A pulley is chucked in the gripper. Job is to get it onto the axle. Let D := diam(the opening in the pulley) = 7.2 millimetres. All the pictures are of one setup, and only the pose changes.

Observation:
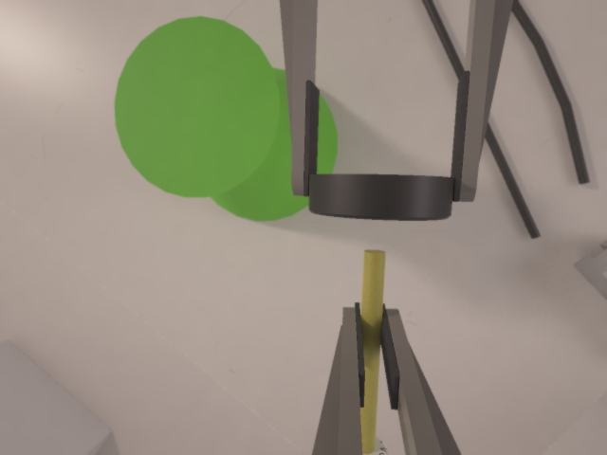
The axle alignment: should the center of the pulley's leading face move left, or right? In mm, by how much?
0 mm

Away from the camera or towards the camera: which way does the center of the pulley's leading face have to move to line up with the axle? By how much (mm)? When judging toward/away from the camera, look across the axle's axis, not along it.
0 mm
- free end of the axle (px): [374, 251]
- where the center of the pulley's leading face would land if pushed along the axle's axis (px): [374, 251]

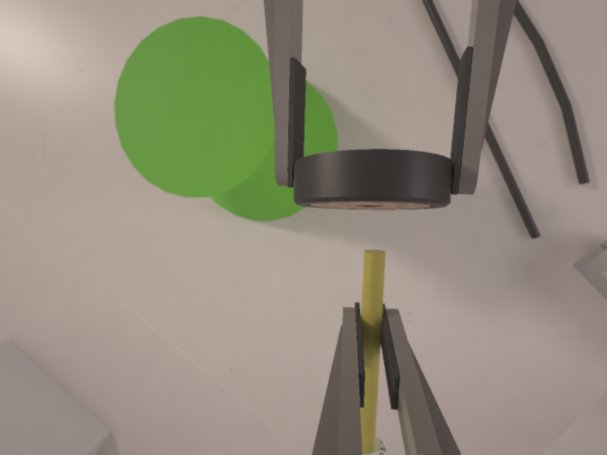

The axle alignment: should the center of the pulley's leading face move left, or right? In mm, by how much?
right, 2 mm

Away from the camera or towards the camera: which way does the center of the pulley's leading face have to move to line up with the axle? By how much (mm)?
away, 10 mm
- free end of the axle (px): [374, 251]
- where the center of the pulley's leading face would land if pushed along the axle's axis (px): [366, 257]

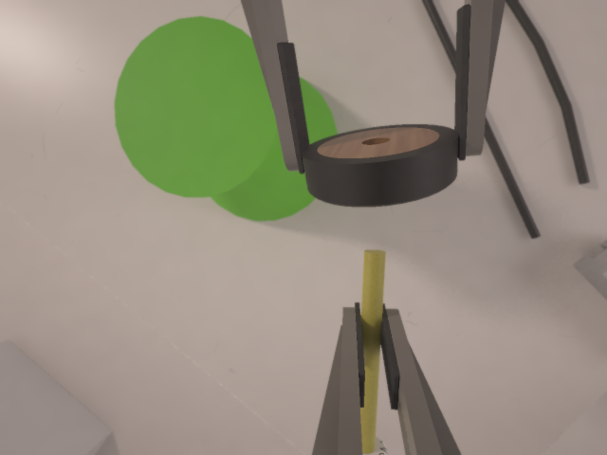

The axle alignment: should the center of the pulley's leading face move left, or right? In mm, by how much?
0 mm

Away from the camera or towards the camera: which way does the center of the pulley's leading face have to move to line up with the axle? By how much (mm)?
away, 4 mm
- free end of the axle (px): [374, 251]
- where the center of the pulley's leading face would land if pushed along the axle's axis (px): [374, 253]

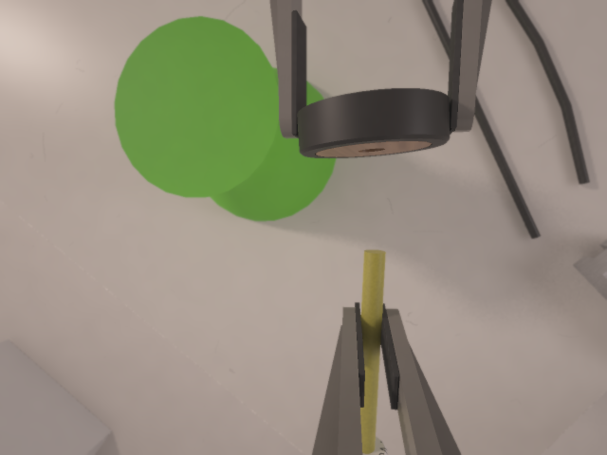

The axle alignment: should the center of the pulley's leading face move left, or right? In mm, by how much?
right, 2 mm

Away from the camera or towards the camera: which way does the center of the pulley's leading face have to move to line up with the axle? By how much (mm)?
away, 4 mm
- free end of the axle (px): [374, 251]
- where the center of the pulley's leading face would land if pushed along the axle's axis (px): [366, 253]
